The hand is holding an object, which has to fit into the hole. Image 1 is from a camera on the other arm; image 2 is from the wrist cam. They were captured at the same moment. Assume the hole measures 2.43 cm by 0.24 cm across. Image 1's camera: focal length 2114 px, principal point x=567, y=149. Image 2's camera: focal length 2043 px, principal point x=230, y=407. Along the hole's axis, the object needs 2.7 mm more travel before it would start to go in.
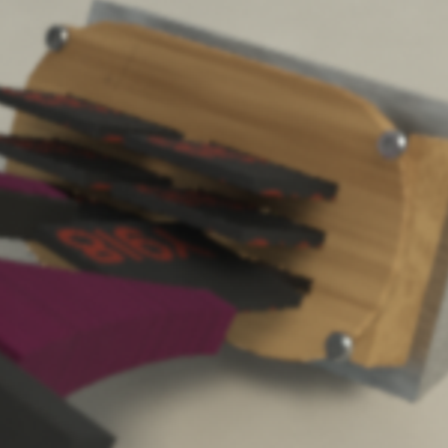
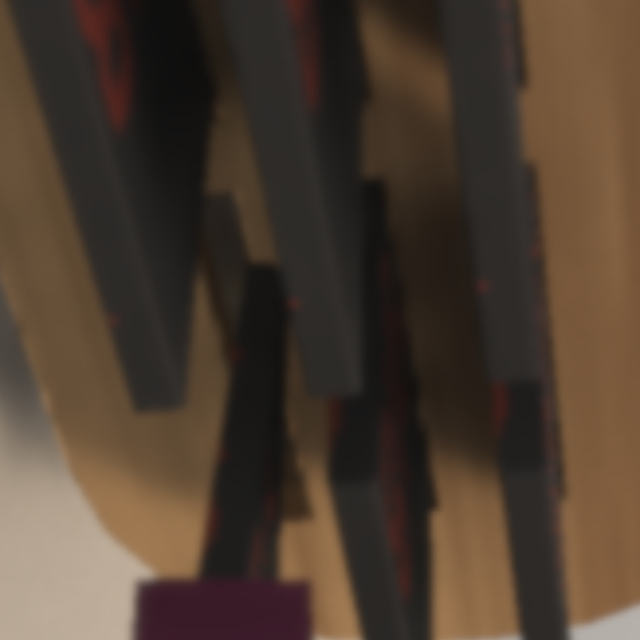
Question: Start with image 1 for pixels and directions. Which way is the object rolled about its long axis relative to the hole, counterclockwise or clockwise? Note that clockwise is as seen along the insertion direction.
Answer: clockwise
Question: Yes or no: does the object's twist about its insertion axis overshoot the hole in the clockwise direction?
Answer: Yes
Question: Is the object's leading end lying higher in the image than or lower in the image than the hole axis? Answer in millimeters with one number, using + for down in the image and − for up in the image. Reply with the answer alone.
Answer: 0
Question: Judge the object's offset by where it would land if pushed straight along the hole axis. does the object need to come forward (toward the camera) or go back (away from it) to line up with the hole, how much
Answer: back, 2 mm
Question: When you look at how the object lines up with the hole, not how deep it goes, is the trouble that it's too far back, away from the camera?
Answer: No
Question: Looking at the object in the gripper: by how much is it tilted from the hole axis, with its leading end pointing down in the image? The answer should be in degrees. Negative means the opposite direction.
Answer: -4
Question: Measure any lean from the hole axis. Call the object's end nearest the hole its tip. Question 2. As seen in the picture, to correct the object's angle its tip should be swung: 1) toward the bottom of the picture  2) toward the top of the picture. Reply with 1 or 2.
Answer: 1
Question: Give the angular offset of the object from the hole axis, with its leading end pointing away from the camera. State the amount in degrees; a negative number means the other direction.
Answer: -1
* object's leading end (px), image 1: x=242, y=263
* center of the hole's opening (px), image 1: x=245, y=264
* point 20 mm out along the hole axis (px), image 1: x=158, y=261
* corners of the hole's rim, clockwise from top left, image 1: x=184, y=233, x=312, y=280, x=308, y=296, x=180, y=249
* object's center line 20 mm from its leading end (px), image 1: x=152, y=268
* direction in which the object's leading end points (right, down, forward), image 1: [0.48, 0.01, 0.88]
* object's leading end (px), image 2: x=265, y=426
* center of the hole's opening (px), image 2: x=253, y=371
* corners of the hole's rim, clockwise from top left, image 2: x=185, y=200, x=235, y=195, x=310, y=518, x=268, y=521
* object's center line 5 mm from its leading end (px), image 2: x=255, y=498
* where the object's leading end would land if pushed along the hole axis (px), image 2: x=267, y=390
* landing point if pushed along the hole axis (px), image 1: x=253, y=263
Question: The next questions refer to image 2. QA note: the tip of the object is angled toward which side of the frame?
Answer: Right
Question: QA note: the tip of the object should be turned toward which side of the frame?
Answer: Left
